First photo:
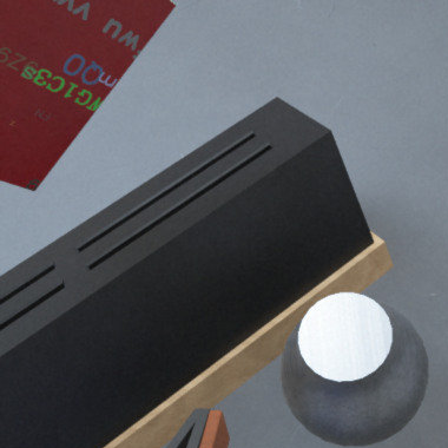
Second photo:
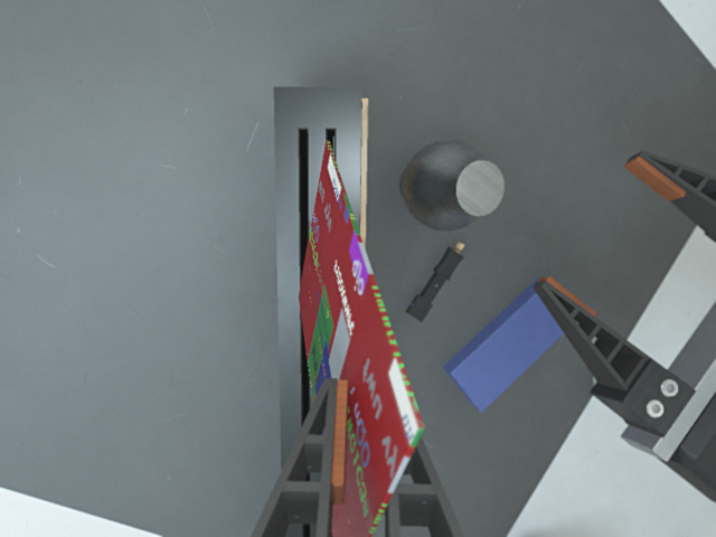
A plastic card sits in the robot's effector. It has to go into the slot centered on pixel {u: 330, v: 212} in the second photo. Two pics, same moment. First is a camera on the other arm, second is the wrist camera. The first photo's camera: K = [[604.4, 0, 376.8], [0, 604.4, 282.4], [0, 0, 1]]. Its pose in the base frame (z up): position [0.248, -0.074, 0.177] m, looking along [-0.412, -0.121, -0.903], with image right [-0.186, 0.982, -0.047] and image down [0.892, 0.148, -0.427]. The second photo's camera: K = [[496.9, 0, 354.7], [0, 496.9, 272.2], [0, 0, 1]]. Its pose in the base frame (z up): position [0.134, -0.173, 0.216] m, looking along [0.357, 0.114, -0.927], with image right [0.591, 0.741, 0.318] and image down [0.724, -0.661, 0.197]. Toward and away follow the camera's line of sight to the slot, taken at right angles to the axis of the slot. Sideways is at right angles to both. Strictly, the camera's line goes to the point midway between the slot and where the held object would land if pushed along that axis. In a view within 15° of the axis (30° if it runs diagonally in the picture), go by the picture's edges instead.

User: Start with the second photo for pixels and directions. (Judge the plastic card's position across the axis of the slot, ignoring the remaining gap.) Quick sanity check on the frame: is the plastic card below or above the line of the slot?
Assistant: Below
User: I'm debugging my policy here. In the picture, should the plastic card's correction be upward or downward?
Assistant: Upward
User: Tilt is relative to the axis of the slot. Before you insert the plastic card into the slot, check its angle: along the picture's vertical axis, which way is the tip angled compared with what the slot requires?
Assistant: Up
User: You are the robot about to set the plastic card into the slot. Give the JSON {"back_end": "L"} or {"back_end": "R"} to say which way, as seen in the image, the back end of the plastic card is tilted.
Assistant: {"back_end": "R"}
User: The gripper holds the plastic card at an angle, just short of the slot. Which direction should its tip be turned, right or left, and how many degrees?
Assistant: Right, 11 degrees
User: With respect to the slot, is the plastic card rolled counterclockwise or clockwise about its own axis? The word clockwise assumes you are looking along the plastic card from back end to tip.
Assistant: Clockwise
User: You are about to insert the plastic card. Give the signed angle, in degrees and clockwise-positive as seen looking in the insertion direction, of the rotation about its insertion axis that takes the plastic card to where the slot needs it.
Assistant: -9°
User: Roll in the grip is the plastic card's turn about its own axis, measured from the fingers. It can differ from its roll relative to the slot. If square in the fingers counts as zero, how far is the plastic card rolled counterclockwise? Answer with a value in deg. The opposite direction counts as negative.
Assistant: -12
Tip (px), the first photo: (102, 101)
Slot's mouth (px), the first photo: (183, 203)
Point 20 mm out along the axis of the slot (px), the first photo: (140, 140)
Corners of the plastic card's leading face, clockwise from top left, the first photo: (171, 8), (172, 11), (38, 187), (37, 184)
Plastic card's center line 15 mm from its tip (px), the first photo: (38, 69)
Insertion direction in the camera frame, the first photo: [0.26, 0.63, 0.73]
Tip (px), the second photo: (312, 227)
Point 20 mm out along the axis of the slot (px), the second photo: (326, 217)
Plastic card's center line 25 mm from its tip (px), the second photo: (323, 282)
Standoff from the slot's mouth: 30.6 mm
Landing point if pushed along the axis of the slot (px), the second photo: (320, 217)
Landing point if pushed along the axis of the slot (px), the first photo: (172, 202)
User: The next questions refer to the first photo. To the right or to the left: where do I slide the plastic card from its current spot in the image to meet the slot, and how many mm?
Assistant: To the right, 2.1 mm
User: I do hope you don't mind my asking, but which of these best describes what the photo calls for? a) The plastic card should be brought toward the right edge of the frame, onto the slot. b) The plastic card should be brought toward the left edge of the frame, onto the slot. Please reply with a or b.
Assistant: a
